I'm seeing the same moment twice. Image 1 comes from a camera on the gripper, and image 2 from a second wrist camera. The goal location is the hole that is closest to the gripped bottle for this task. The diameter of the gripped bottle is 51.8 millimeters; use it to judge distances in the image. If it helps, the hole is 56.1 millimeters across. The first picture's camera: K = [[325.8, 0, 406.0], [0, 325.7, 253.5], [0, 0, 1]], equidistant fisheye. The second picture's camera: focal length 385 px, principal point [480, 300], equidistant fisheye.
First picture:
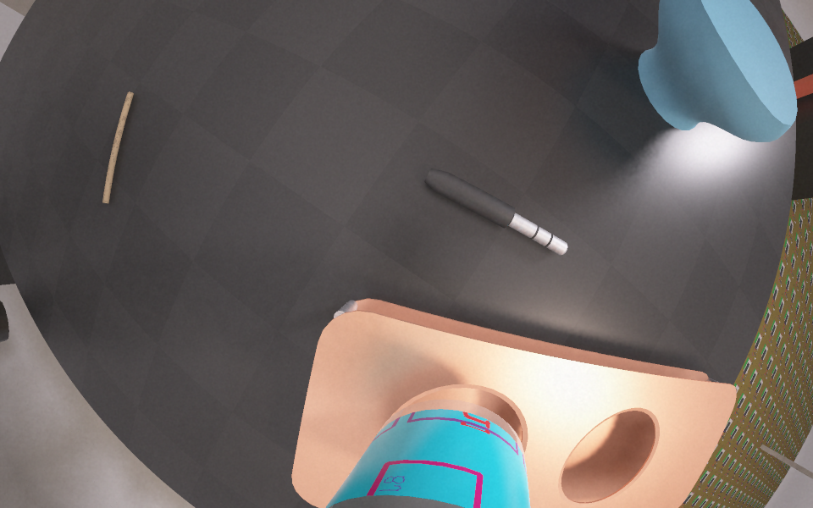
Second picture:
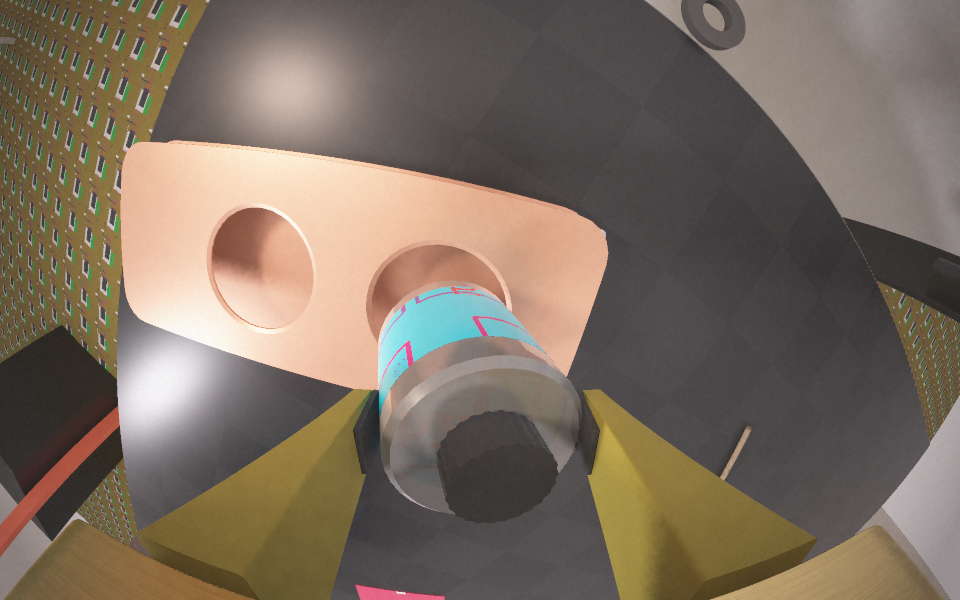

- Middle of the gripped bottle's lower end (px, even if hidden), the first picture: [448, 461]
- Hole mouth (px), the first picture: [455, 450]
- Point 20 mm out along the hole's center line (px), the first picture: [462, 481]
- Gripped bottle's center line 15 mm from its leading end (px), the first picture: [441, 488]
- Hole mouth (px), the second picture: [437, 313]
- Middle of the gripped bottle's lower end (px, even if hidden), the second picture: [447, 345]
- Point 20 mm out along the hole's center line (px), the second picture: [431, 334]
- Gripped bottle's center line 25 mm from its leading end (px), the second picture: [461, 380]
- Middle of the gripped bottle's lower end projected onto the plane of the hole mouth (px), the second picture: [450, 328]
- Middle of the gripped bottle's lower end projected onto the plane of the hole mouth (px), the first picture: [443, 437]
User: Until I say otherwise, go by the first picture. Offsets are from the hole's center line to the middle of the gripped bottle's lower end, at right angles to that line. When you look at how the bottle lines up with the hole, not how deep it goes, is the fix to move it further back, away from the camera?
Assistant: Yes
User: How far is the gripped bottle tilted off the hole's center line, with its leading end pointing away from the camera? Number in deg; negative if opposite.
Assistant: +3.5
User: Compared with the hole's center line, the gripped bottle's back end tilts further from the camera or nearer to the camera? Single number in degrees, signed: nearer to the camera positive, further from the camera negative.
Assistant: +3.5
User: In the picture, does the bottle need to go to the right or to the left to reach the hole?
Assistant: It needs to go to the right.
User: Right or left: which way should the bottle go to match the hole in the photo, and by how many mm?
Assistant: Right, 3.4 mm
